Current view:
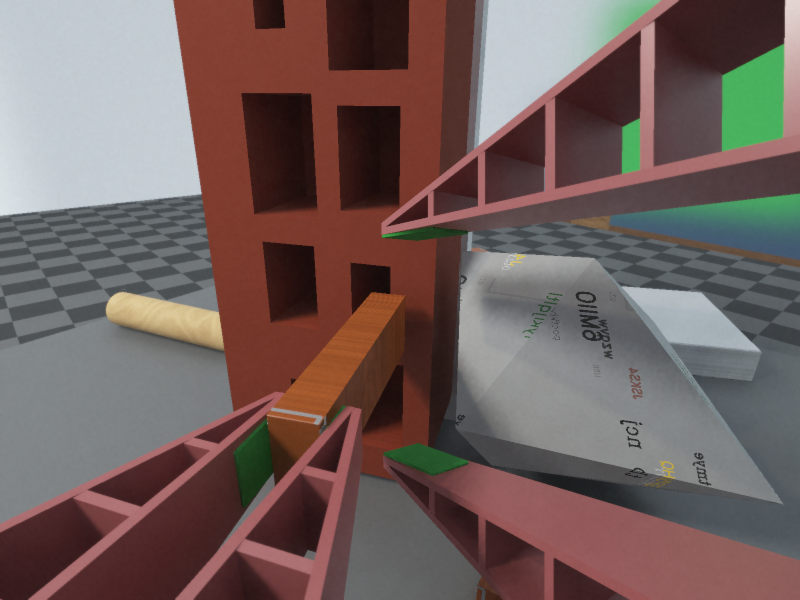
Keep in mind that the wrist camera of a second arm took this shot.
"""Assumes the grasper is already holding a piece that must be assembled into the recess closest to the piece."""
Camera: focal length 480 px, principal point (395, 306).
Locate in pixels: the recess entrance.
(370, 296)
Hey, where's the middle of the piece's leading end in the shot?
(388, 321)
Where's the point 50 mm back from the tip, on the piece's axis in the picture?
(331, 406)
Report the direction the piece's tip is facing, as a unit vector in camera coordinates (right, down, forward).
[0.25, -0.37, 0.89]
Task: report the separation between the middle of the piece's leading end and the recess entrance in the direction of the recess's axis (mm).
5 mm
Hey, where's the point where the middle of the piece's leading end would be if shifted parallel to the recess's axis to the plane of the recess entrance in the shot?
(393, 315)
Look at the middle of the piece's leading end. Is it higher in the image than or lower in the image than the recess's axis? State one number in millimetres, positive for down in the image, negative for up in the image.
+6
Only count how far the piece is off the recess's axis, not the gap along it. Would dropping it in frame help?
No
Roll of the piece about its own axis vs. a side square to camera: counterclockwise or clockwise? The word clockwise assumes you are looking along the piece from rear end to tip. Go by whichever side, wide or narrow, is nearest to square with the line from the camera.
counterclockwise
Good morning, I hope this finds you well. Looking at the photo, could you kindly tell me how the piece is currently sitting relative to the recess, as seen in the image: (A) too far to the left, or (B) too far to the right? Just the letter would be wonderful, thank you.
B
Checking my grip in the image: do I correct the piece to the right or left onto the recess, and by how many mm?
Left, 8 mm
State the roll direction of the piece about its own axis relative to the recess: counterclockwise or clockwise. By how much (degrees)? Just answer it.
0°
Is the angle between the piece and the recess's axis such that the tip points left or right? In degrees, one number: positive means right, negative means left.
-2
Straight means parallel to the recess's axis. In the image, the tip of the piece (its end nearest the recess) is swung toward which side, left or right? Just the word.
left
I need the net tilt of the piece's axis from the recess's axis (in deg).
2°
